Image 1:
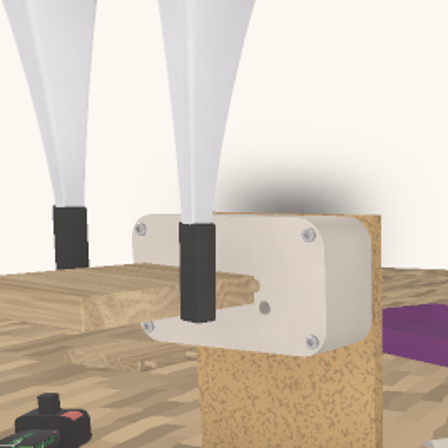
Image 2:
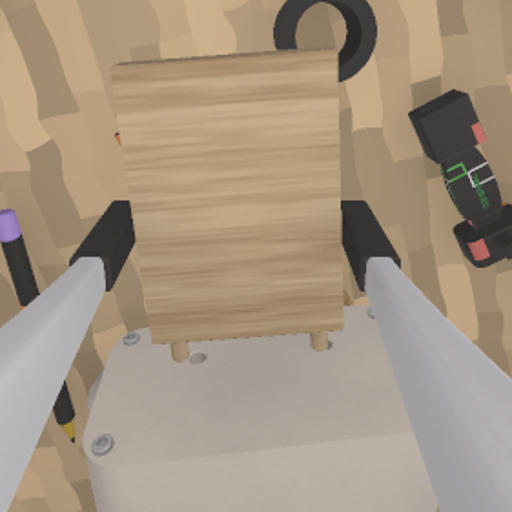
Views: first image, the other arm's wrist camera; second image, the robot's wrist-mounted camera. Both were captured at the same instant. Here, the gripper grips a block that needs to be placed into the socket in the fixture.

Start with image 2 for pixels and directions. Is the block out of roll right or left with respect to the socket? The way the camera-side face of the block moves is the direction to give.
left
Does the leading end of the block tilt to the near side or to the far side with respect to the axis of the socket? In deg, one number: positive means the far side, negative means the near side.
0.0
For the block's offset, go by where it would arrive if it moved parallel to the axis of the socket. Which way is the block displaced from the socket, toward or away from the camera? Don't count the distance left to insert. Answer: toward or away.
toward
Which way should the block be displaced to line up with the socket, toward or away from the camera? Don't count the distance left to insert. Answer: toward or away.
away
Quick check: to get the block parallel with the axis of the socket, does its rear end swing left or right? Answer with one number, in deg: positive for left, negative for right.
0.0
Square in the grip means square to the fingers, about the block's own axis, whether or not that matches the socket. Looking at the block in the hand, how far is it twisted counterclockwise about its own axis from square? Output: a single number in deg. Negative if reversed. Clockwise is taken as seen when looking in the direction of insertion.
1.3
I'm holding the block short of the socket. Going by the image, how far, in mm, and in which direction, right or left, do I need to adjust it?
2.9 mm, right
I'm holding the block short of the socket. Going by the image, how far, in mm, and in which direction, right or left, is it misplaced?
2.9 mm, left
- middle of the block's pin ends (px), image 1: (214, 280)
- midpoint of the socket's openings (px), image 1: (223, 304)
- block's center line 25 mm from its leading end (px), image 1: (160, 287)
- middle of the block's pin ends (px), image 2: (250, 352)
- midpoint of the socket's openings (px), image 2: (260, 350)
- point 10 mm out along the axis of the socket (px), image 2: (258, 319)
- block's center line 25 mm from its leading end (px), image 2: (242, 266)
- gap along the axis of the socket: 7.5 mm
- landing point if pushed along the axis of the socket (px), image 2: (252, 376)
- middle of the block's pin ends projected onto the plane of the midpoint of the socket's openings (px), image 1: (228, 278)
